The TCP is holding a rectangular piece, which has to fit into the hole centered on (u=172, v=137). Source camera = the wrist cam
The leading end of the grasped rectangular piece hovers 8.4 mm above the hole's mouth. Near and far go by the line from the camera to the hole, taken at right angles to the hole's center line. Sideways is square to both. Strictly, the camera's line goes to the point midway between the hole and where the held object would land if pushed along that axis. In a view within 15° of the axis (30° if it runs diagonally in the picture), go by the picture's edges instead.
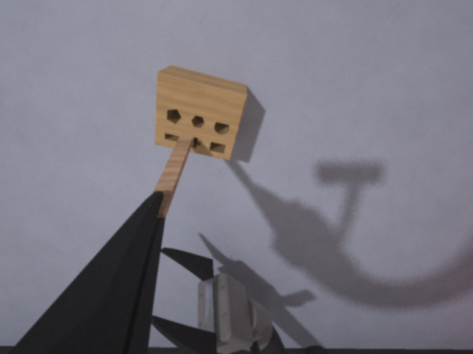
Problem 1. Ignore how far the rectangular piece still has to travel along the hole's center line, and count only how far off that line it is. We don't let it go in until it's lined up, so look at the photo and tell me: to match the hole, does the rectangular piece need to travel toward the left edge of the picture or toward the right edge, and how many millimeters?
Toward the left edge, 11.2 mm
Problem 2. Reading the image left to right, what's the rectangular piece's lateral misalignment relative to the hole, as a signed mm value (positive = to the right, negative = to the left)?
+11.2 mm
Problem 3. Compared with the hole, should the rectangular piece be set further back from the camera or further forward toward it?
Further back
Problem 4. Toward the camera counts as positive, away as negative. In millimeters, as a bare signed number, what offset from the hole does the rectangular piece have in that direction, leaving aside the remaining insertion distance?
10.4
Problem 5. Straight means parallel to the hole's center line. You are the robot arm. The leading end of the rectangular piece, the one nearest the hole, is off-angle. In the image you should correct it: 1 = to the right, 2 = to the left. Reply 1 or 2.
1
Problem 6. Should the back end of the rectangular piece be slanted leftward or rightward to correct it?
It should be slanted leftward.
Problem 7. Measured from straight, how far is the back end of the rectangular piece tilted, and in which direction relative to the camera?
5°, away from the camera
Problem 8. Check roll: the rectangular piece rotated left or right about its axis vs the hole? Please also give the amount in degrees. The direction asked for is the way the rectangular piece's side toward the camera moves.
13 degrees left
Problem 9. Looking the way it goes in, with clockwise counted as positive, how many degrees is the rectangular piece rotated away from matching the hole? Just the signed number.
-13
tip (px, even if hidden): [186, 139]
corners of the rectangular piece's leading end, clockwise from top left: [179, 137], [192, 137], [192, 141], [180, 140]
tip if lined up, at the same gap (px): [169, 141]
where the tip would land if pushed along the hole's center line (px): [188, 135]
